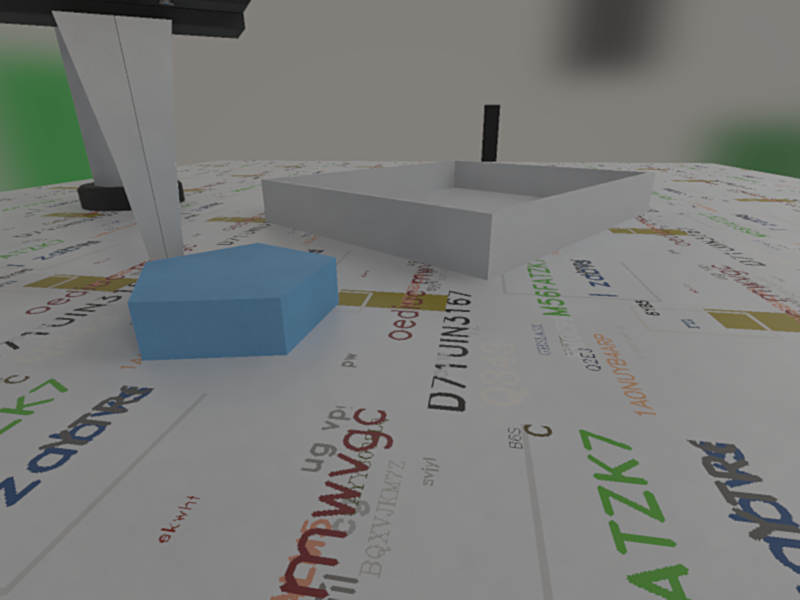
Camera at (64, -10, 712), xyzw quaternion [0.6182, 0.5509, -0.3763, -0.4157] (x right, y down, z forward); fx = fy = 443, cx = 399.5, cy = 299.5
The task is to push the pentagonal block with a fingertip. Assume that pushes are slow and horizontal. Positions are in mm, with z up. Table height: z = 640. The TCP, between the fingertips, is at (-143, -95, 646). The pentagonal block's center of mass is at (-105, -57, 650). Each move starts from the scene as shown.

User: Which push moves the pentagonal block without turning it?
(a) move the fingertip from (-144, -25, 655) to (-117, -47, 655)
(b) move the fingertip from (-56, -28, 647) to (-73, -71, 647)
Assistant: (a)

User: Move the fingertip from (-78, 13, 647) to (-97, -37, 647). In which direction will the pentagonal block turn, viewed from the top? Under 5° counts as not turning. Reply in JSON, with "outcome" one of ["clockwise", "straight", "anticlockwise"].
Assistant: {"outcome": "straight"}

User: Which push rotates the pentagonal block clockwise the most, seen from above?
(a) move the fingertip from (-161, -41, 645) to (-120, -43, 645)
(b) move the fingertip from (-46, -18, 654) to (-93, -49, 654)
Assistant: (a)

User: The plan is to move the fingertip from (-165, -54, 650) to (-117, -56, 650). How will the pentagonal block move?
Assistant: It slides along with almost no turn.

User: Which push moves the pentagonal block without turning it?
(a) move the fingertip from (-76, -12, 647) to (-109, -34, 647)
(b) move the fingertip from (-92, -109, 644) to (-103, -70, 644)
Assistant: (b)

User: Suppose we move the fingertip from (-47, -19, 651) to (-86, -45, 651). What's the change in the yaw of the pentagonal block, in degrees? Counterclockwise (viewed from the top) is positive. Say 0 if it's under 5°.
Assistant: 0
